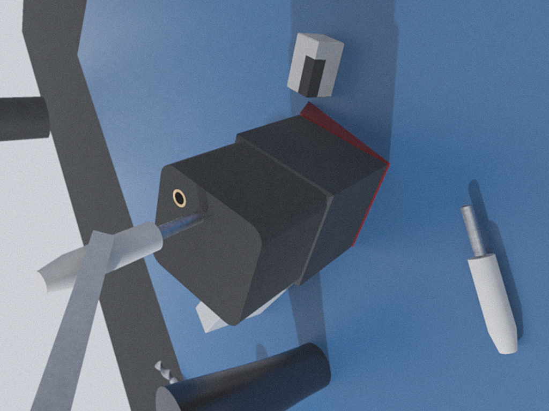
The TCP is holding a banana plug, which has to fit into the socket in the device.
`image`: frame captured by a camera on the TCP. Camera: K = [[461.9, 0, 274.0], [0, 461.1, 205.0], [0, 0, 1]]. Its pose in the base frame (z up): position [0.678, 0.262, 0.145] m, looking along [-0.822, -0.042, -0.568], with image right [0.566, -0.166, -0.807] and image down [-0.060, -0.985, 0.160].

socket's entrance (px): (179, 198)
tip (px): (201, 215)
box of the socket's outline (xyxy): [174, 191, 184, 204]
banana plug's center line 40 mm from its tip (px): (80, 266)
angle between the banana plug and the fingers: 46.5°
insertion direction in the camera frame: [0.62, -0.32, 0.72]
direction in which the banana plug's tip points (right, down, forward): [0.64, -0.30, 0.71]
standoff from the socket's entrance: 2 mm
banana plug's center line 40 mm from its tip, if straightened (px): (82, 269)
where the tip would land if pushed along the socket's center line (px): (205, 213)
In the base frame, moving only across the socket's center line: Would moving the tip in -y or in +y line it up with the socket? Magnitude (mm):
+y, 6 mm
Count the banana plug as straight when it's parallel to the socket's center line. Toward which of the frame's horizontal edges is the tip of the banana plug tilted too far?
Toward the bottom edge
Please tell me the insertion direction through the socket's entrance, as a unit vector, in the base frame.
[-0.22, 0.18, -0.96]
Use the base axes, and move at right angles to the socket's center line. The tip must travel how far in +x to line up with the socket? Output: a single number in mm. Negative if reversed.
-10
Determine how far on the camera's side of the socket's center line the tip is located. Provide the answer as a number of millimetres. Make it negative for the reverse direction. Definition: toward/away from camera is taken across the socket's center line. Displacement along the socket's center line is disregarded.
9
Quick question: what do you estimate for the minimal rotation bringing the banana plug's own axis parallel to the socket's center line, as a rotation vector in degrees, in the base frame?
[1, 1, 0]
